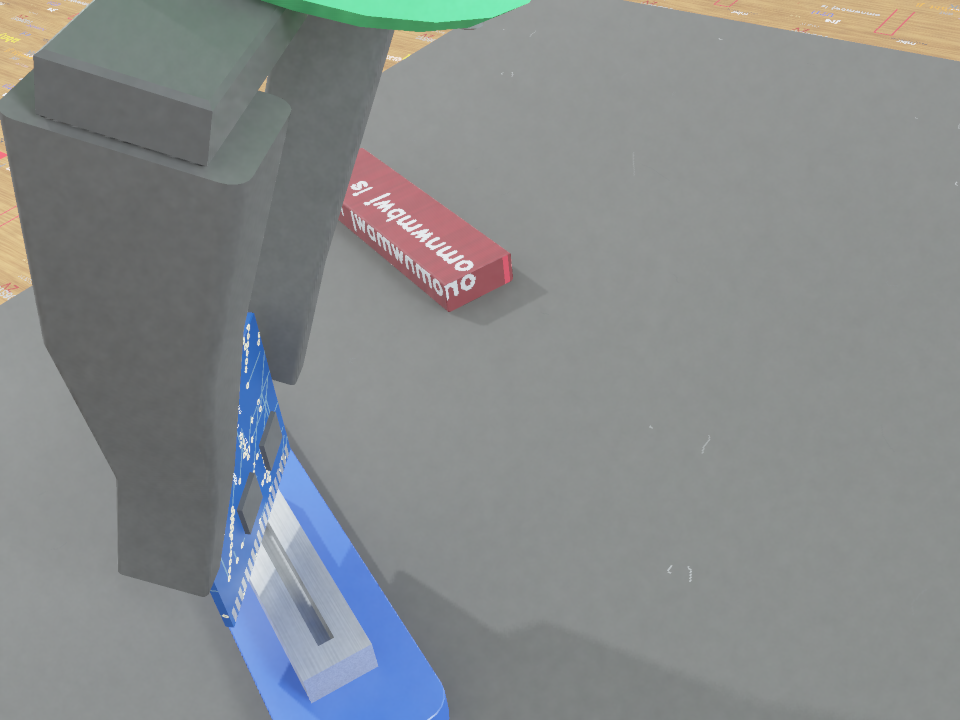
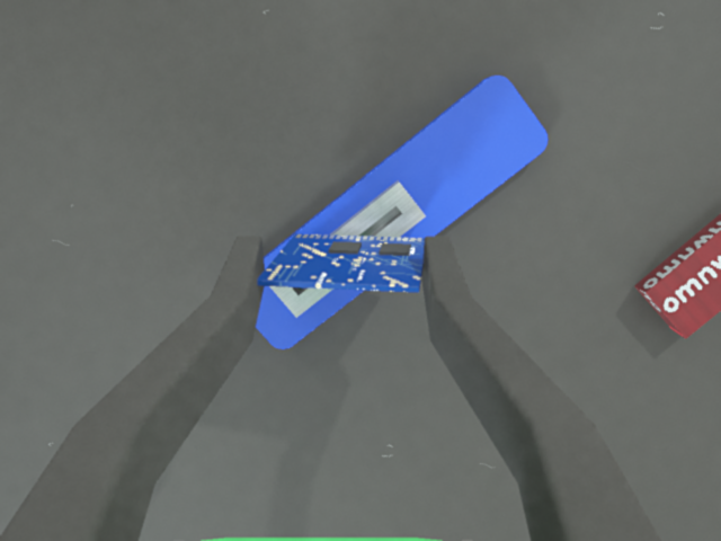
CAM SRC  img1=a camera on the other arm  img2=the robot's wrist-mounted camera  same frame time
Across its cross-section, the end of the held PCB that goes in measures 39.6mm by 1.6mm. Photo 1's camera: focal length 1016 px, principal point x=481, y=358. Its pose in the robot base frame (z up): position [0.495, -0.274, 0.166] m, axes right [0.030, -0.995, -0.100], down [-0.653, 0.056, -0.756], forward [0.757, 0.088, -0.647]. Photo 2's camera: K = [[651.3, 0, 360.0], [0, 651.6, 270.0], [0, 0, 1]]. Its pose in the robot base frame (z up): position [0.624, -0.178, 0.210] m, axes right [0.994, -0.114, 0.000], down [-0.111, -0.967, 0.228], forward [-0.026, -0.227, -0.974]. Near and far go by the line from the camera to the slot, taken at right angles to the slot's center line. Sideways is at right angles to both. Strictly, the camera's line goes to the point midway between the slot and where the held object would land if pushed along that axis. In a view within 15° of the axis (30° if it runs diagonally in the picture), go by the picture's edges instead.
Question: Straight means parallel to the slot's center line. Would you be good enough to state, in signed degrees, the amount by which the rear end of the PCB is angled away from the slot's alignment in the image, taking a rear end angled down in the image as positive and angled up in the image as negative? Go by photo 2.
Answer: +6°

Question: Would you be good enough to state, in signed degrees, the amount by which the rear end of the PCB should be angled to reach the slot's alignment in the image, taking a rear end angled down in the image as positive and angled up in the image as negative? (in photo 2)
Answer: -6°

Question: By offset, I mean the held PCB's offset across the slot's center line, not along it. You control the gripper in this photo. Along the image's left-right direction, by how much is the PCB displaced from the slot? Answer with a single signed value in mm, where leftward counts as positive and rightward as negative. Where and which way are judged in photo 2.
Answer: -4.2 mm

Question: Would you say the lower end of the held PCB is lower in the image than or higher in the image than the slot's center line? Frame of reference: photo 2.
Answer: Higher

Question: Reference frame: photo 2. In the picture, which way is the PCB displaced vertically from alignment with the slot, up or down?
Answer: Up

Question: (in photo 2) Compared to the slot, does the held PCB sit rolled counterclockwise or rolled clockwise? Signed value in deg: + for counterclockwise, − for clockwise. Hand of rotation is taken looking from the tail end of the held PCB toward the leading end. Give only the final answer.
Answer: -39

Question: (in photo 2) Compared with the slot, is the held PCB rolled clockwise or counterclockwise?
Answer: Clockwise
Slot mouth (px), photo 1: x=283, y=564
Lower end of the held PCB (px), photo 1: x=260, y=532
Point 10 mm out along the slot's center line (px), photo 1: x=271, y=531
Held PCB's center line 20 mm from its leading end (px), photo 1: x=240, y=473
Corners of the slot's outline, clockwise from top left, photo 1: x=238, y=501, x=253, y=495, x=334, y=637, x=318, y=646
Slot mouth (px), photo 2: x=346, y=251
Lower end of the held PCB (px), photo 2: x=360, y=238
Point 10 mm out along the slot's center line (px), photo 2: x=345, y=258
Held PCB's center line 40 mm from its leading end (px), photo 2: x=337, y=284
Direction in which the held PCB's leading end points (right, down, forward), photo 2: [0.14, -0.33, 0.94]
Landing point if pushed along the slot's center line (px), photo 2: x=360, y=235
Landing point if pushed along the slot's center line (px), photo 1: x=265, y=546
